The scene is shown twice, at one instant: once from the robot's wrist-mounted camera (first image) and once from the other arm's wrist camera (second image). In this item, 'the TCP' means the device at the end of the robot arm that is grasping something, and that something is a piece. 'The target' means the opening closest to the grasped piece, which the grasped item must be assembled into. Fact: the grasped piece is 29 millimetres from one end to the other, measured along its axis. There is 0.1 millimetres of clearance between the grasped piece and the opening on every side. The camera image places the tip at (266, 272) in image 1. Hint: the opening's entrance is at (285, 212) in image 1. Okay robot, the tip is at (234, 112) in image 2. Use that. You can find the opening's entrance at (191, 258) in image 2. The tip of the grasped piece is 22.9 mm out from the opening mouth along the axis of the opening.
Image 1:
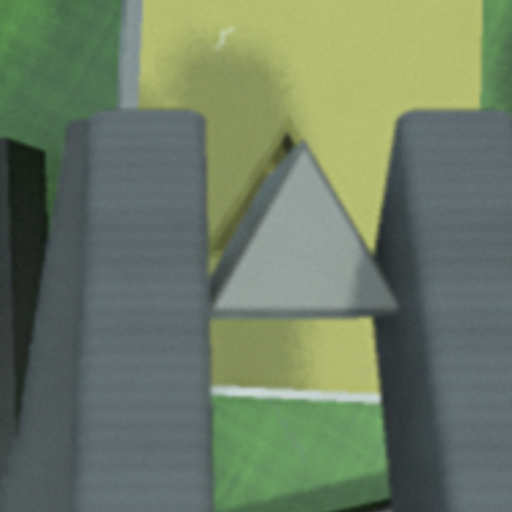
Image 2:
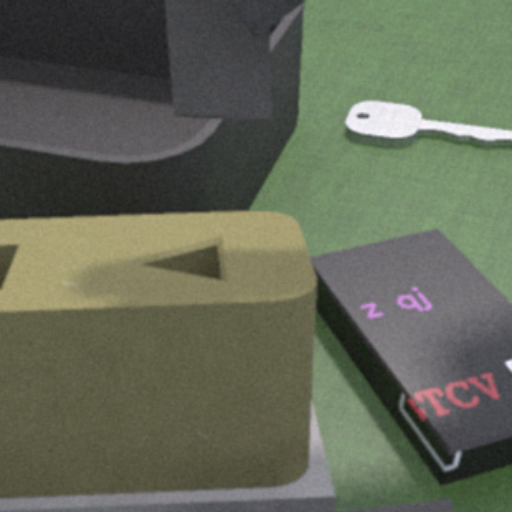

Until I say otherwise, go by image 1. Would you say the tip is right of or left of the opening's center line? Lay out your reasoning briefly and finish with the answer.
Tip at (266, 272), opening at (285, 212)
Gap along the axis ≈ 22.9 mm
Pushed straight in, it lands at (252, 275)
Its miss has a component of 33.5 px left
Scale that way ≈ 9.56 px/mm
Offset = 33.5 / 9.56 = 3.5 mm
So: left
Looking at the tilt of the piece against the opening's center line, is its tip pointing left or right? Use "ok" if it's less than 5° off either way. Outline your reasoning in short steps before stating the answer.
Tip at (266, 272)
20 mm back along its center line: (291, 261)
If it were straight, that would be at (282, 268)
The difference has a component of 9.0 px right
At about 12.96 px/mm, that's 9.0 / 12.96 = 0.7 mm
Its rear end leans asin(0.7 / 20) = 2° that way, so its tip points left
So: ok
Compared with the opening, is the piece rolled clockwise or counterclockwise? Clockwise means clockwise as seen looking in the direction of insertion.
counterclockwise
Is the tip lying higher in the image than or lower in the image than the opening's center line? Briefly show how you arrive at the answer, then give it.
Tip at (266, 272), opening at (285, 212)
Gap along the axis ≈ 22.9 mm
Pushed straight in, it lands at (252, 275)
Its miss has a component of 63.7 px down in the image
Scale that way ≈ 9.59 px/mm
Offset = 63.7 / 9.59 = 6.6 mm
So: lower
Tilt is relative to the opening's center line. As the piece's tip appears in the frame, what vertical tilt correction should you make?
Tip tilted up
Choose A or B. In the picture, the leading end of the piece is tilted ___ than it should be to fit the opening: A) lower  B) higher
A
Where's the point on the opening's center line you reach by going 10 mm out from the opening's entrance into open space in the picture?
(292, 206)
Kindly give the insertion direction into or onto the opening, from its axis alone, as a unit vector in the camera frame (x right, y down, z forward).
[0.00, 0.12, 0.99]
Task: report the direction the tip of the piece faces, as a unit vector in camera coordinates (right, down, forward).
[-0.03, 0.15, 0.99]
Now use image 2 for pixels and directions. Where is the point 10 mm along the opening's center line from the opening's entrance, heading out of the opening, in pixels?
(188, 196)
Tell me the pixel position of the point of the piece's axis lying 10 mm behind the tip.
(231, 35)
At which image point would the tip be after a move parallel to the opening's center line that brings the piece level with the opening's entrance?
(236, 265)
